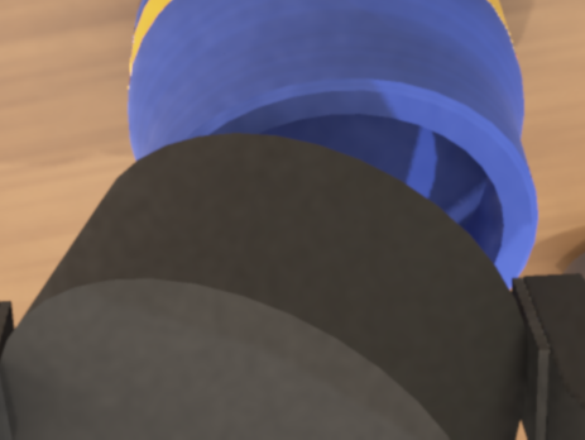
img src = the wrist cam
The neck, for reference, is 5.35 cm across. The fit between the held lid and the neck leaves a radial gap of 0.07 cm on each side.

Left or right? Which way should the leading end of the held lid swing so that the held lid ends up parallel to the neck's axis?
Left
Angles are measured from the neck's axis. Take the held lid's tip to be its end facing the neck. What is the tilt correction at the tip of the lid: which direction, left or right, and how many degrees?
Left, 21°
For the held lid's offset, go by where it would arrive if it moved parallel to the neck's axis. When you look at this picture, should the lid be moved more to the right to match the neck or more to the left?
right
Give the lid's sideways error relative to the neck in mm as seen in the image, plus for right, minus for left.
-6.2 mm
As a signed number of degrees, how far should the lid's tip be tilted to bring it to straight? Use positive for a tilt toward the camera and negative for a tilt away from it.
+3°
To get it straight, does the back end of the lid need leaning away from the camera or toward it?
Away from the camera
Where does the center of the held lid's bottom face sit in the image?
(299, 316)
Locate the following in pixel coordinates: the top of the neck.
(339, 240)
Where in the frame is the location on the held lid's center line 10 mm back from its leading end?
(272, 377)
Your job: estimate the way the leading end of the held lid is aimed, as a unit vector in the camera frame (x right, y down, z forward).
[0.34, -0.50, 0.80]
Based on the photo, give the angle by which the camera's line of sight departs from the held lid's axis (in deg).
50°
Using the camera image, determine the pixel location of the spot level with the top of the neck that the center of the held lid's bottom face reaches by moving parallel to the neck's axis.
(293, 243)
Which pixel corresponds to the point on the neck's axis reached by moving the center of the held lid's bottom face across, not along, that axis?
(348, 313)
